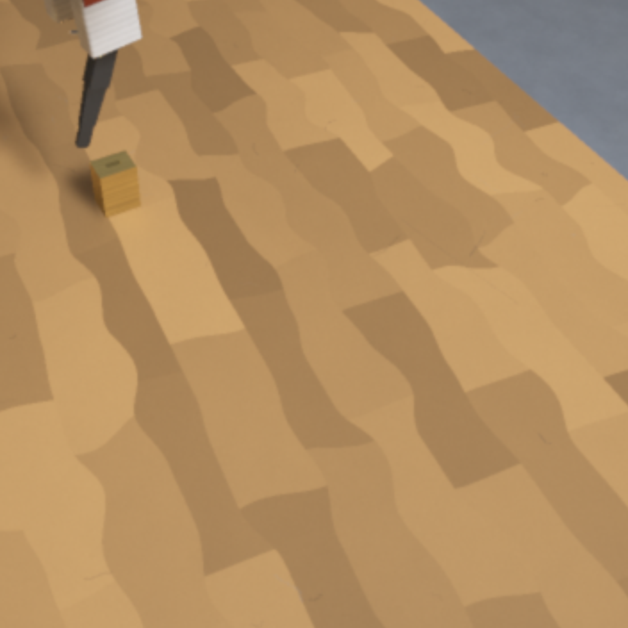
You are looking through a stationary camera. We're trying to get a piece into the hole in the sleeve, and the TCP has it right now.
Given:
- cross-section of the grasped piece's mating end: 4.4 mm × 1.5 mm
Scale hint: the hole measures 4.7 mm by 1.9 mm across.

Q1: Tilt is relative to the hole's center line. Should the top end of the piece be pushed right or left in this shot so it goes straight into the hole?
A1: Left.
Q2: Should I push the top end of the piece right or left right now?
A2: Left
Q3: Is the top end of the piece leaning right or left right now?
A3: Right
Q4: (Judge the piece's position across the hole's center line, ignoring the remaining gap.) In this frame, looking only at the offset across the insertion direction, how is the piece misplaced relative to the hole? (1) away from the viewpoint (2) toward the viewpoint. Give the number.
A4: 2
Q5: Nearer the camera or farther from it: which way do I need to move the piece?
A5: Farther from it.
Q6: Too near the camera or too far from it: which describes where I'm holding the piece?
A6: Too near the camera.
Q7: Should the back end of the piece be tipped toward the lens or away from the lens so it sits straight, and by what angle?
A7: Toward the lens, 3°
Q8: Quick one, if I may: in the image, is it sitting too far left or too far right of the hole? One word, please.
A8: left
